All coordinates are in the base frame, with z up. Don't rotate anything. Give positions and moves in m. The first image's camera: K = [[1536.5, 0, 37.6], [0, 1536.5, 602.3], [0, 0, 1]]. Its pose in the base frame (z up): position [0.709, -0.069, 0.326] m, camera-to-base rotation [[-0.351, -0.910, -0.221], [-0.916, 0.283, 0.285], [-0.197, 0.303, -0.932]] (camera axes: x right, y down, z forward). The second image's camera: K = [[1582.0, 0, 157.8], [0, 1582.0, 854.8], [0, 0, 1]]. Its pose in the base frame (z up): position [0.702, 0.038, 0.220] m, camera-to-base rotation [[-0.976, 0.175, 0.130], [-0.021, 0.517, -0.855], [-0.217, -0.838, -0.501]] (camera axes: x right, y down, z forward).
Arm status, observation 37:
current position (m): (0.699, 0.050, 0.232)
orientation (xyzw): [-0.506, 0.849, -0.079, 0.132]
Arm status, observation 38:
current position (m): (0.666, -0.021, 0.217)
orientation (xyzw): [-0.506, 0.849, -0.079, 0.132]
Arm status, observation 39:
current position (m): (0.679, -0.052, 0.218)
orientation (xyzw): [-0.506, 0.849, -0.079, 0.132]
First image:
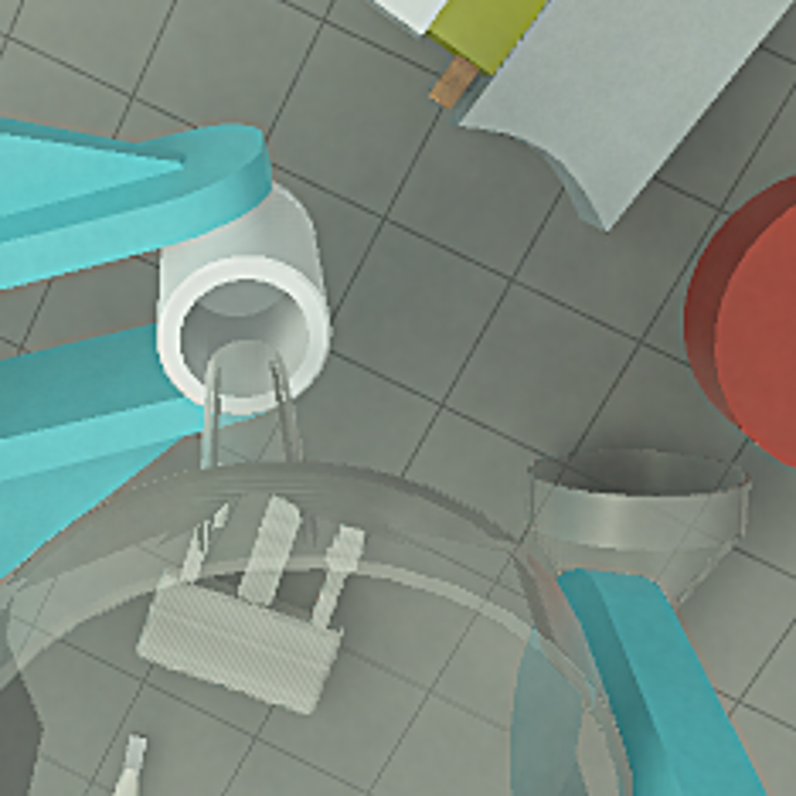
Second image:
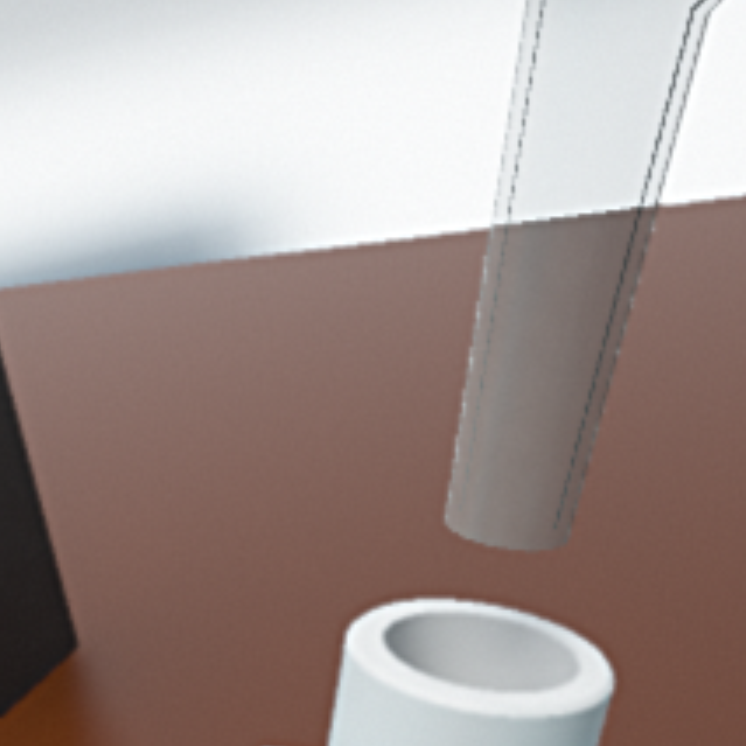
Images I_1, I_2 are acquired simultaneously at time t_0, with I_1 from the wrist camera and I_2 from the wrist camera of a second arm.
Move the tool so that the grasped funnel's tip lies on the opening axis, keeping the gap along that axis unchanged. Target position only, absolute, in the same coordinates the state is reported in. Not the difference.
(0.679, -0.052, 0.218)

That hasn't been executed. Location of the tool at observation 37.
(0.699, 0.050, 0.232)

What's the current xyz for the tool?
(0.679, -0.052, 0.218)

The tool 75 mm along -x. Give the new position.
(0.604, -0.052, 0.218)
